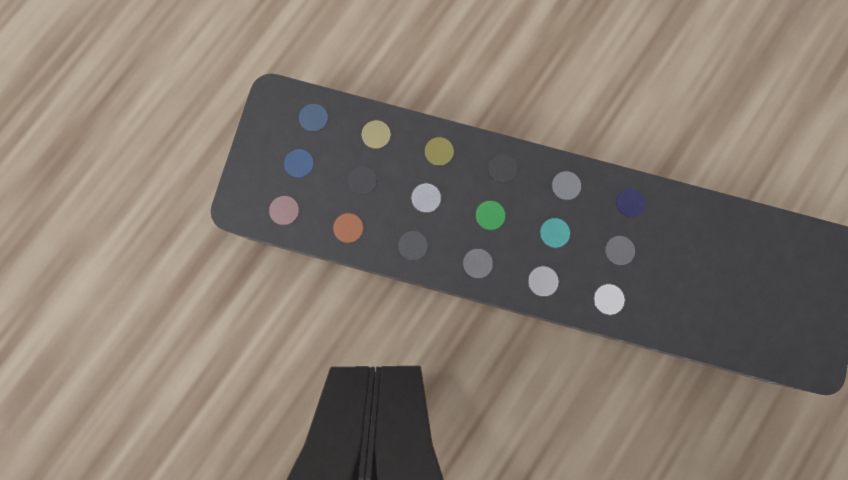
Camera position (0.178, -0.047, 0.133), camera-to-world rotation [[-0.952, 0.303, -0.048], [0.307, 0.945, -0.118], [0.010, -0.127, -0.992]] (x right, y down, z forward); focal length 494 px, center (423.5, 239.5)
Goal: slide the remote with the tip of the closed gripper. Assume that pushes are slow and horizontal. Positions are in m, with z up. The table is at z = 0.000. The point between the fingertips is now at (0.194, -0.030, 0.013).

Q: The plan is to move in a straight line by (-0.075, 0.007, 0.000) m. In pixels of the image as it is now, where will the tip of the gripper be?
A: (682, 323)

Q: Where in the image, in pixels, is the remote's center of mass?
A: (531, 233)

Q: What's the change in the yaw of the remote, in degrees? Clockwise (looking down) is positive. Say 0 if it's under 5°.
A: -9
